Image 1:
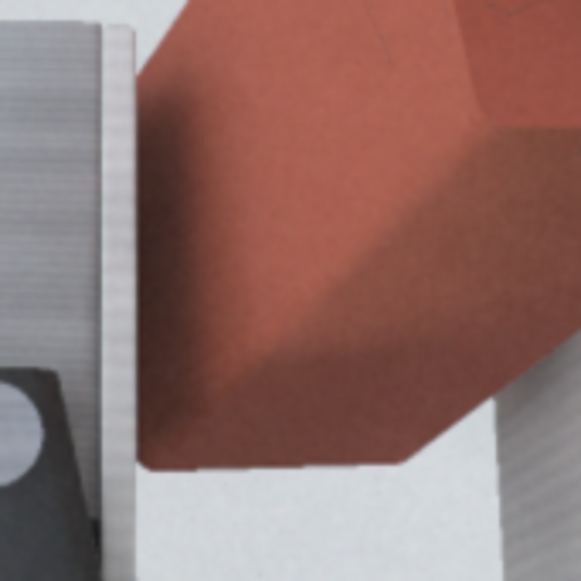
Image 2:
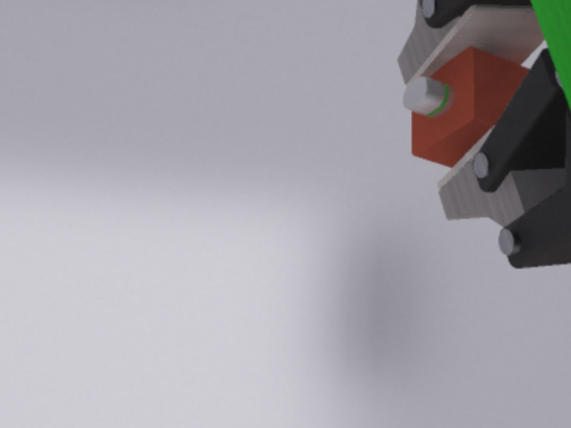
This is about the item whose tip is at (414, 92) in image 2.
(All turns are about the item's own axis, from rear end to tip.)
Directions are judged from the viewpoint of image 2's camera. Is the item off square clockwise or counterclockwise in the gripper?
Clockwise
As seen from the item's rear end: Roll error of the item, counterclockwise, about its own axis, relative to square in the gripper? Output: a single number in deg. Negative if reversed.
+7.4
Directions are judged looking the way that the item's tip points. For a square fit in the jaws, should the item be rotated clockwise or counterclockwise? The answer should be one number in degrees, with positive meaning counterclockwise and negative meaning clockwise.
-7.4
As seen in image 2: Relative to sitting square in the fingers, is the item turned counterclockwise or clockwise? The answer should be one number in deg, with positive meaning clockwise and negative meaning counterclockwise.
+7.4
